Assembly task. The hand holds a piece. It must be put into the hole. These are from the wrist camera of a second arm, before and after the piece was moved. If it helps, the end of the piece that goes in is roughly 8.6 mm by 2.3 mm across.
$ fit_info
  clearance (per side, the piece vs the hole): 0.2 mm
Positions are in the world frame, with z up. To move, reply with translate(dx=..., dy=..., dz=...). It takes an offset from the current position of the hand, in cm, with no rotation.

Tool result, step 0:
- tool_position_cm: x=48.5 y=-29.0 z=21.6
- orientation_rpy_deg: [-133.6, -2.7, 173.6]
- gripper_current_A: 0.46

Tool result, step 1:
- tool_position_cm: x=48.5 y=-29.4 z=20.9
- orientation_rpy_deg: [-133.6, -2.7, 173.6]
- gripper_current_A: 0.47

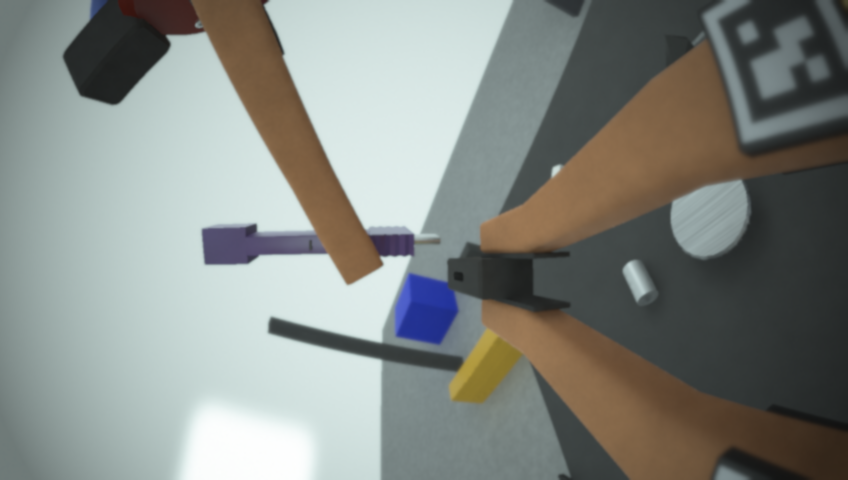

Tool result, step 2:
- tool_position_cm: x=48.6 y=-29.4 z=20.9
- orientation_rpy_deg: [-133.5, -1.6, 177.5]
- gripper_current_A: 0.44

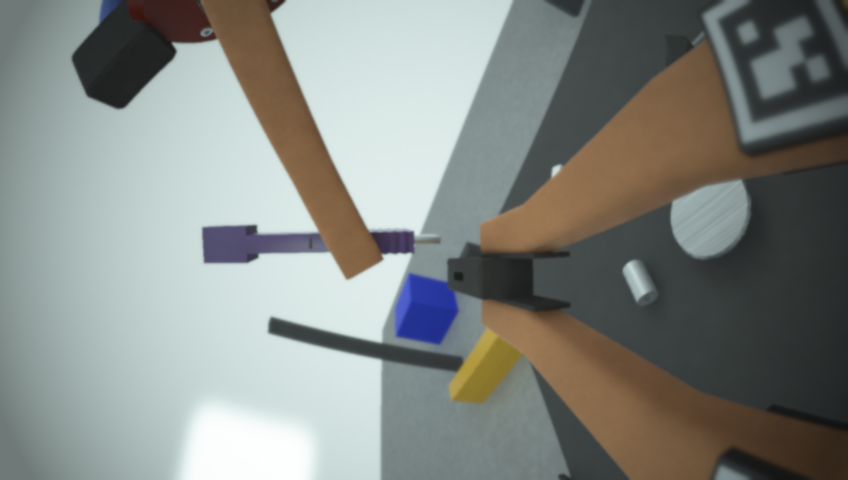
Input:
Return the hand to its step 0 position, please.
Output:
translate(dx=-0.1, dy=0.4, dz=0.7)
